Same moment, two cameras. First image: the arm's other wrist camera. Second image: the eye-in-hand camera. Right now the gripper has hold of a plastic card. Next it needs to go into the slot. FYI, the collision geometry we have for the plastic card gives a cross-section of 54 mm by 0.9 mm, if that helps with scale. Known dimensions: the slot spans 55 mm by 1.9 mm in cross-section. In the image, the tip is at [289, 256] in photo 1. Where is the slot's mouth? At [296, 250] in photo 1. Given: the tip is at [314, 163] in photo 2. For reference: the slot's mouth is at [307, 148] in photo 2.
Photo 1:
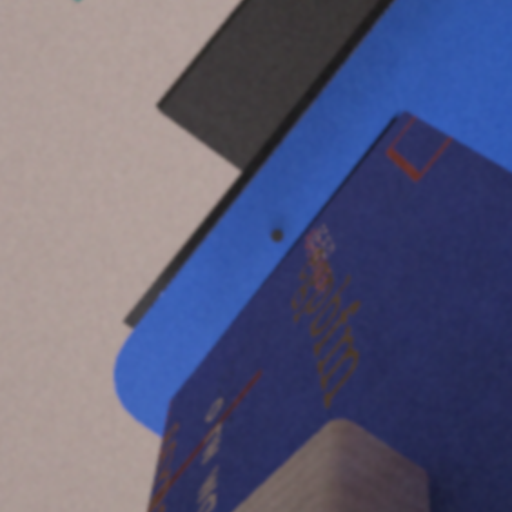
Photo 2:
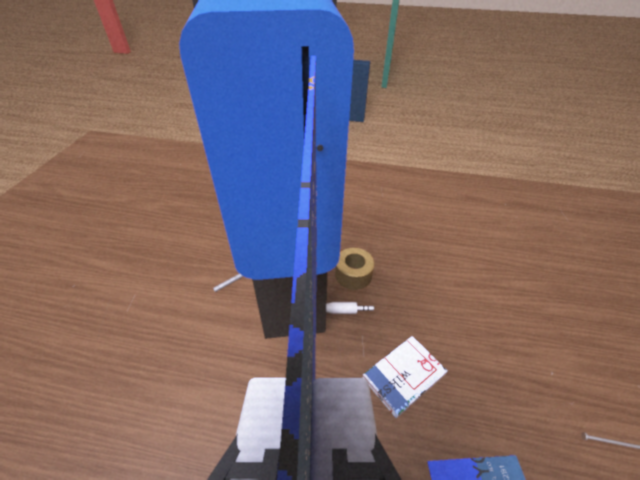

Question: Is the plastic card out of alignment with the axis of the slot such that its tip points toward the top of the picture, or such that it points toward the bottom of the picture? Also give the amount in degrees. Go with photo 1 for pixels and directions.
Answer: up, 8°
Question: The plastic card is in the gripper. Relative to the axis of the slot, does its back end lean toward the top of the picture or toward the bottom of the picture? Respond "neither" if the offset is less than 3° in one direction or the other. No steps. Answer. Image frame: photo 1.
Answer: down
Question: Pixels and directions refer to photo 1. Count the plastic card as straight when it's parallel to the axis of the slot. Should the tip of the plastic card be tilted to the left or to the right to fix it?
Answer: The tip should be tilted to the right.
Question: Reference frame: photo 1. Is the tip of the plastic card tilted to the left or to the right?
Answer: The tip is tilted to the left.
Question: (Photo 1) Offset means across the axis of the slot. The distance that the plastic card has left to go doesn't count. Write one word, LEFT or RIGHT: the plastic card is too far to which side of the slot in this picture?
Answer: LEFT
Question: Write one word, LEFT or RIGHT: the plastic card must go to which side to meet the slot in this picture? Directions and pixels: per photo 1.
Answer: RIGHT
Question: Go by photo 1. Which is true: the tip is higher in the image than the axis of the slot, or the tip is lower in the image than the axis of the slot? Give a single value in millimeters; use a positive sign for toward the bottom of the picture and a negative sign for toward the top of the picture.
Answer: -0.4
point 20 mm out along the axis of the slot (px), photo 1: [299, 272]
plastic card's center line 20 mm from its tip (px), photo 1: [297, 307]
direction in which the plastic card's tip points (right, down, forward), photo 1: [-0.19, -0.17, 0.97]
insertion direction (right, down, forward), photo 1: [-0.16, -0.02, 0.99]
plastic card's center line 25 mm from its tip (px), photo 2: [313, 216]
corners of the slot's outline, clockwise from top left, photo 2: [301, 48], [309, 48], [311, 216], [306, 217]
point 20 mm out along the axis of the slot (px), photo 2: [314, 188]
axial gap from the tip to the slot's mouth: 9.0 mm
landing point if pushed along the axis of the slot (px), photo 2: [311, 146]
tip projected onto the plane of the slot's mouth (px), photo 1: [288, 248]
